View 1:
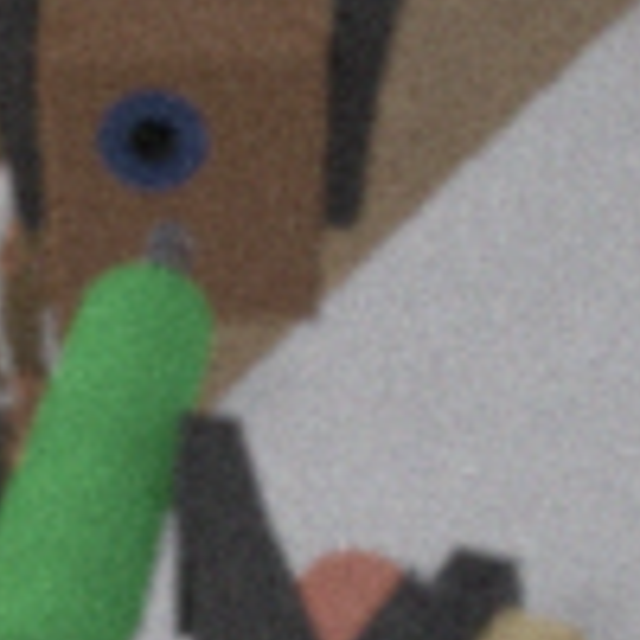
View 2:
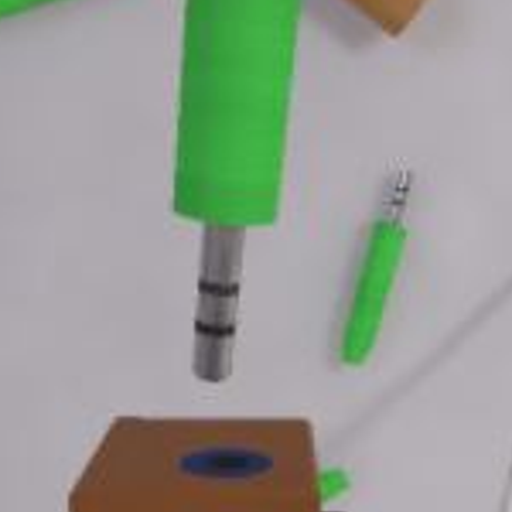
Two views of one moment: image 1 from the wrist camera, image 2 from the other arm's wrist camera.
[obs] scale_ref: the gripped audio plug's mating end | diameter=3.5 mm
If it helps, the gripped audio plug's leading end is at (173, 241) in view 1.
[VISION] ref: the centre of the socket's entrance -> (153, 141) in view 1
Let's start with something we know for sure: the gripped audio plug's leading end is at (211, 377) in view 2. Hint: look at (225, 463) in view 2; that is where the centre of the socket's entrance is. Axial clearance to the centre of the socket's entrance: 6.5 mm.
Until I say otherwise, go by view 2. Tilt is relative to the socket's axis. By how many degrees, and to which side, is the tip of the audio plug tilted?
6° to the left

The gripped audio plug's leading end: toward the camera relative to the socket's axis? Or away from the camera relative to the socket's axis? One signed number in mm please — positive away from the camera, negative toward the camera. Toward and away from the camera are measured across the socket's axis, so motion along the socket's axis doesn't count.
4.6

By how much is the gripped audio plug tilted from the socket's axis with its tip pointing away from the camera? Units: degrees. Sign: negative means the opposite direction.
7
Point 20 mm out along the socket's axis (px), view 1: (145, 284)
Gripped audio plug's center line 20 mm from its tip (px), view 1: (132, 369)
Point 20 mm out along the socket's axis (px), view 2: (222, 221)
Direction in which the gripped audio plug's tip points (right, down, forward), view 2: [-0.11, 0.89, 0.45]
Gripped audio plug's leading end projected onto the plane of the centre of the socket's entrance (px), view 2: (212, 447)
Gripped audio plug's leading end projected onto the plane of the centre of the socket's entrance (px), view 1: (174, 197)
